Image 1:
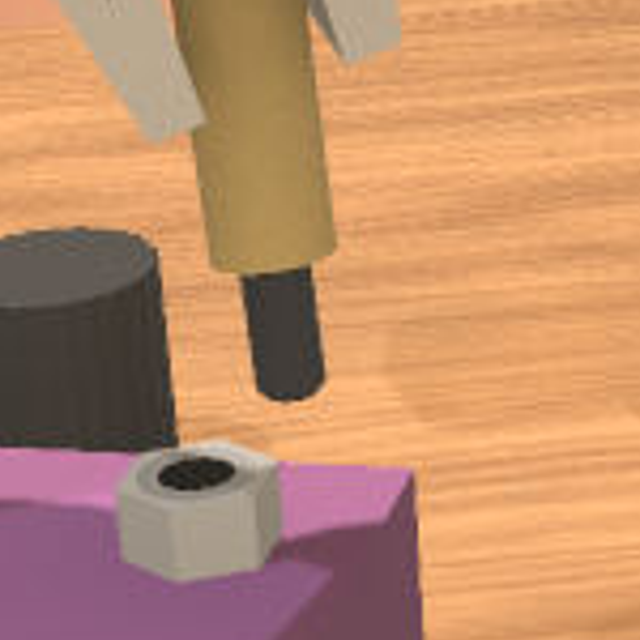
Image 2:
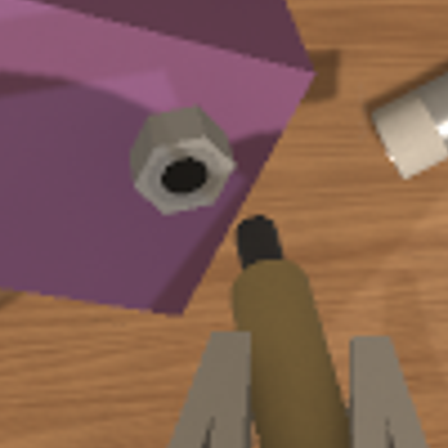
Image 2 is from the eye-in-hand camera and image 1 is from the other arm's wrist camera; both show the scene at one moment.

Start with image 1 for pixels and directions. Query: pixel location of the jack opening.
(196, 474)
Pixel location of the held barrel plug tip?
(292, 393)
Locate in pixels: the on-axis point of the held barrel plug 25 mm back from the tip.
(247, 66)
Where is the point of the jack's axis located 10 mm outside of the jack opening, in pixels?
(183, 356)
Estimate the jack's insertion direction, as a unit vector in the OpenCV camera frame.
[0.09, 0.85, 0.52]
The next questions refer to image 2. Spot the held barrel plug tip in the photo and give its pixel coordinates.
(254, 228)
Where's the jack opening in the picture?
(184, 176)
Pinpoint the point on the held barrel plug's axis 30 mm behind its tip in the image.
(302, 424)
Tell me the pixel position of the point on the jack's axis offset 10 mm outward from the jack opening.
(197, 232)
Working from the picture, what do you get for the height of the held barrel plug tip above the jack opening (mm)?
7.3 mm
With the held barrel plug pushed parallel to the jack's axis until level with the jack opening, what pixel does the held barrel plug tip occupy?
(243, 188)
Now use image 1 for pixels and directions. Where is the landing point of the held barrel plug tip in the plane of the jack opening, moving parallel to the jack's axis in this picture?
(299, 479)
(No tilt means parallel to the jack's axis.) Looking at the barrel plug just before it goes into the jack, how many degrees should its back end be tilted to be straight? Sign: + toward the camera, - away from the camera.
+5°
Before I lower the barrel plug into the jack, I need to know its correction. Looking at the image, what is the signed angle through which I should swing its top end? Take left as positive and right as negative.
-3°
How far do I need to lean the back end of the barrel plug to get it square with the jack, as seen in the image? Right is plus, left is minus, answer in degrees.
3°
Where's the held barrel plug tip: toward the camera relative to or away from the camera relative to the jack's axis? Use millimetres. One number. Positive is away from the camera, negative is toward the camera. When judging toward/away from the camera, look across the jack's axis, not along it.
-2.9
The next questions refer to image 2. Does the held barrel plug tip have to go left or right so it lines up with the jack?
left
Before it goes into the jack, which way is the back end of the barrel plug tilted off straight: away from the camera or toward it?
The back end is tilted 5° toward the camera.
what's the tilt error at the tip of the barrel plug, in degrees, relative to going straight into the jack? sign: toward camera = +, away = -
-5°
